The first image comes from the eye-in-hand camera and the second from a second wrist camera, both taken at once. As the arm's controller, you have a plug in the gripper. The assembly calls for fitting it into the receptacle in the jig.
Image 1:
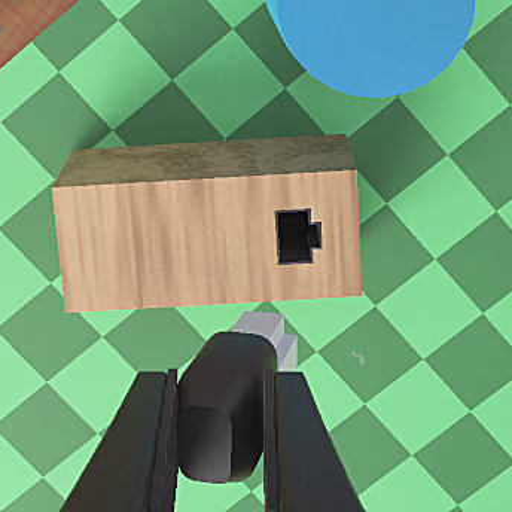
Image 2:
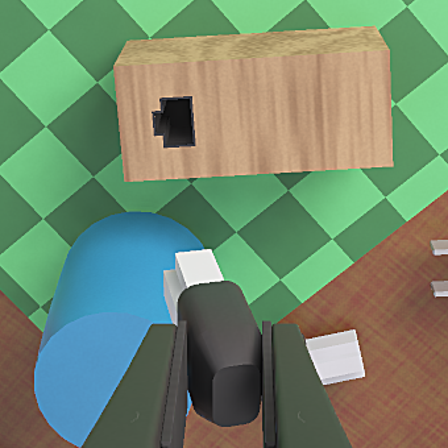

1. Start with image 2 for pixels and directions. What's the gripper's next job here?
Swing the plug's tail end 15 deg left, pivoting on its tip. Roll it 4 deg counterclockwise, as seen from its tail end. Move the plug 8.9 mm left and 6.8 mm to the near side. Then guide it straight in.
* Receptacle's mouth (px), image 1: [294, 236]
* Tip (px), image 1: [264, 345]
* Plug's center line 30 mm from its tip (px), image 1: [214, 428]
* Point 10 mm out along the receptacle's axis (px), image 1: [295, 254]
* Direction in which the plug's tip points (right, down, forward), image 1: [0.24, -0.14, 0.96]
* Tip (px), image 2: [193, 278]
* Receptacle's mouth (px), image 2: [177, 122]
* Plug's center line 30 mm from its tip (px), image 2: [229, 376]
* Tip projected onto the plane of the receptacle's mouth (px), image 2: [208, 153]
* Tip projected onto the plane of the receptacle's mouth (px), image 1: [260, 202]
